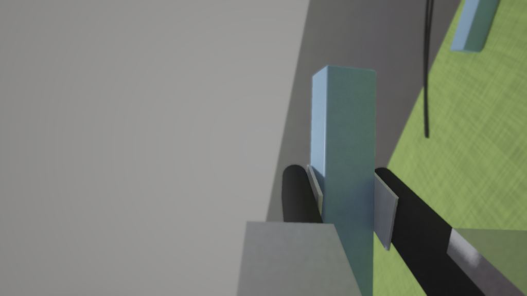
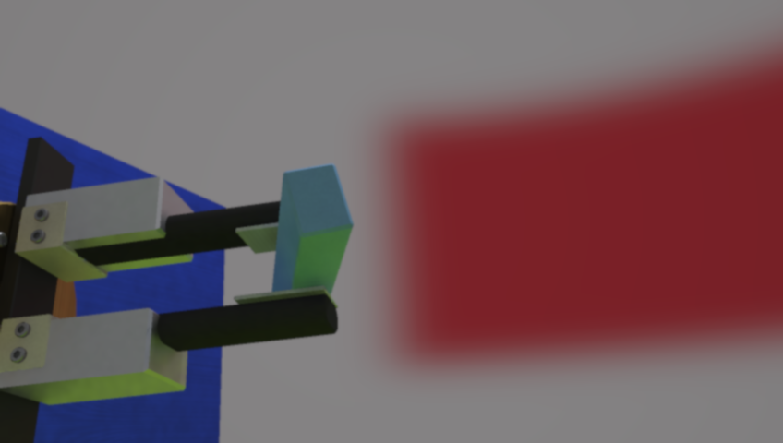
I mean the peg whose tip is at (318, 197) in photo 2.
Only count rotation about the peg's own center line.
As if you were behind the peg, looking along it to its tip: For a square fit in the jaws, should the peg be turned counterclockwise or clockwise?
counterclockwise
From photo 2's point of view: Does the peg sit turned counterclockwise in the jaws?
yes
